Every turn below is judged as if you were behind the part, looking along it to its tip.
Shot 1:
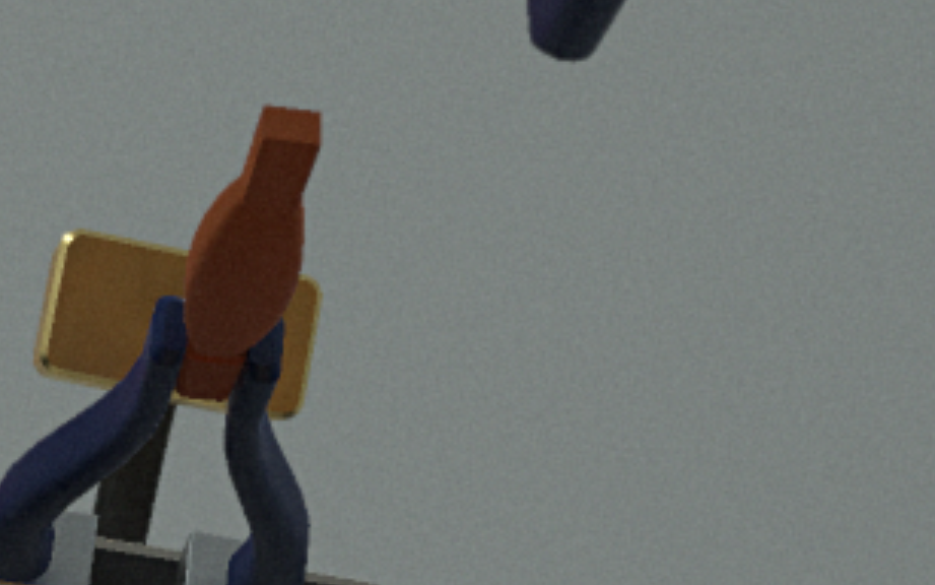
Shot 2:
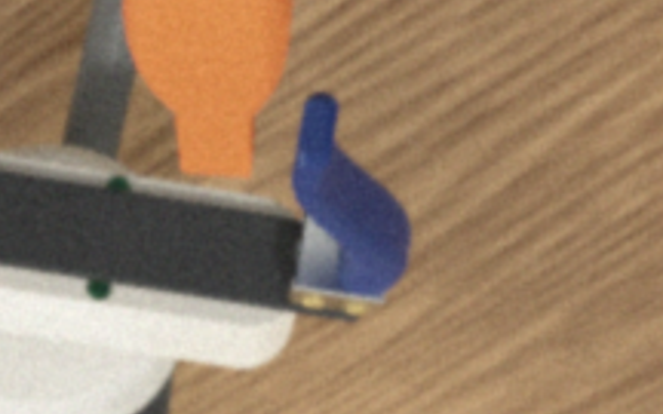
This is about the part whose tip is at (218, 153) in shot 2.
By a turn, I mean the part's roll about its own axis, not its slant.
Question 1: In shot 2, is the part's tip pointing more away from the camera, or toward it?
Away

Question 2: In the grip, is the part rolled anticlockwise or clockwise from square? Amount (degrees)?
Clockwise, 3.2°

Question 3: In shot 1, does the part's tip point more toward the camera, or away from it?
Toward
